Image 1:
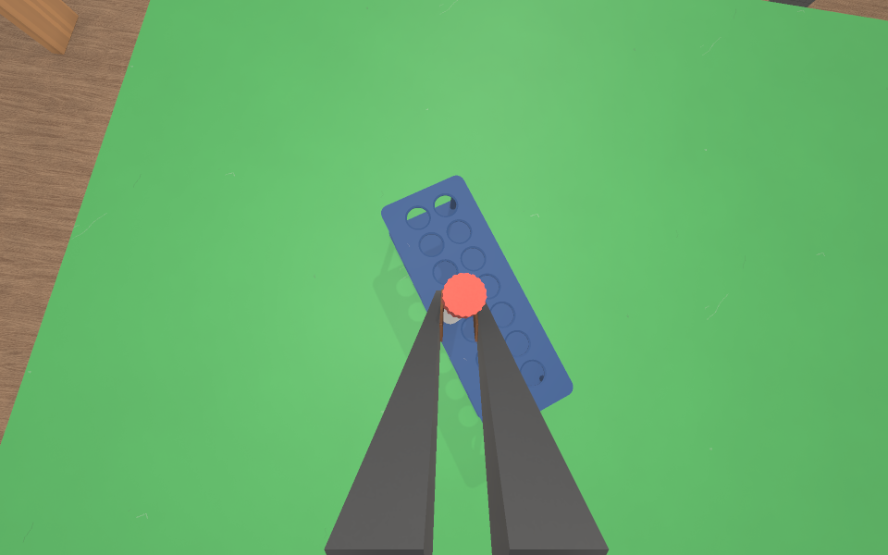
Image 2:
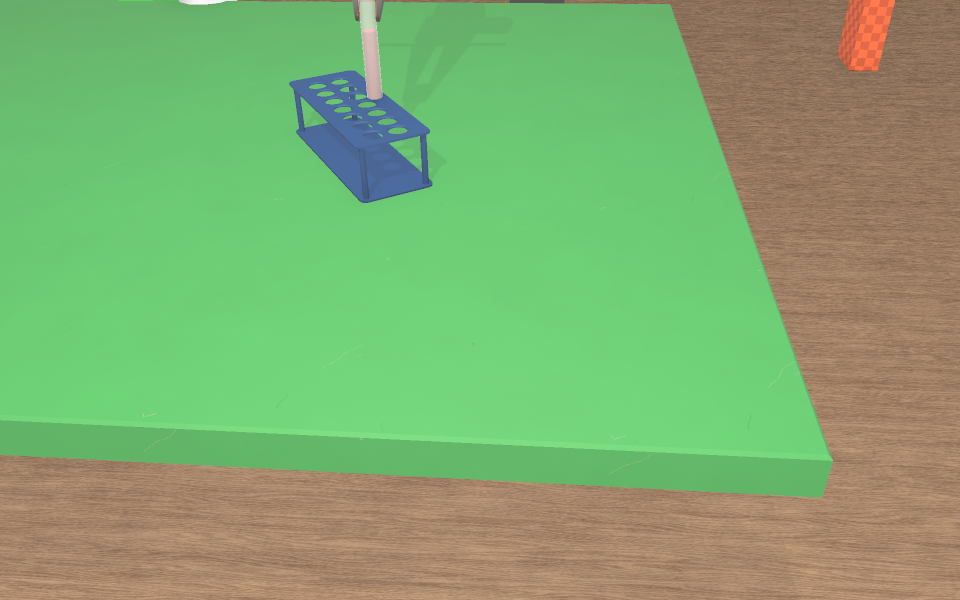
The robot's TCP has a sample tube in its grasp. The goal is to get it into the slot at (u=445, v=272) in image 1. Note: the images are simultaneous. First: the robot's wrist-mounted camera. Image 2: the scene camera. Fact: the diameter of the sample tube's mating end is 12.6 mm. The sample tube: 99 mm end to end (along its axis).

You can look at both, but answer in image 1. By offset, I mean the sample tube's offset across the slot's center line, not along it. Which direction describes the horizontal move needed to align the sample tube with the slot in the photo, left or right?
Left
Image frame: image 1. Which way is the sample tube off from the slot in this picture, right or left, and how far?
Right, 3.1 mm
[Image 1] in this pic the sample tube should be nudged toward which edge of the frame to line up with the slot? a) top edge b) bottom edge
a
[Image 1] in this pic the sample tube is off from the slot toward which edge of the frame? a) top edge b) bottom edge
b
